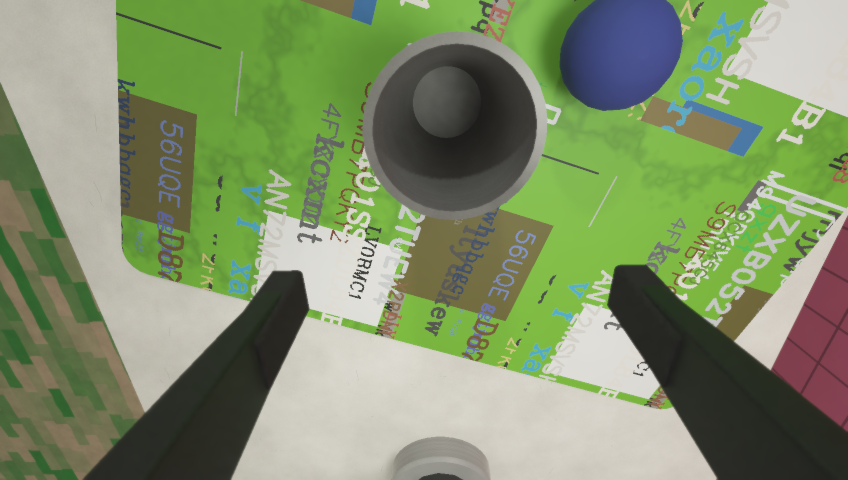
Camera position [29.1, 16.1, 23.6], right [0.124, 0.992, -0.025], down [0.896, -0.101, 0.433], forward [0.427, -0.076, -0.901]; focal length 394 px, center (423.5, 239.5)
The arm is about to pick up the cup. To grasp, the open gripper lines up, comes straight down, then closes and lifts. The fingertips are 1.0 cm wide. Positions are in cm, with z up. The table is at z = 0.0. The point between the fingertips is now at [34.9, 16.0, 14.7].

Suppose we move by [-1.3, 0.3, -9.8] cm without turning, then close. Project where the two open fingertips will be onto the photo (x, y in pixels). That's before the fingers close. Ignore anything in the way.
[364, 154] and [535, 150]

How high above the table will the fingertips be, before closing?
4.9 cm

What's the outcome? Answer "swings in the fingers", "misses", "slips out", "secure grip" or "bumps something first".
secure grip
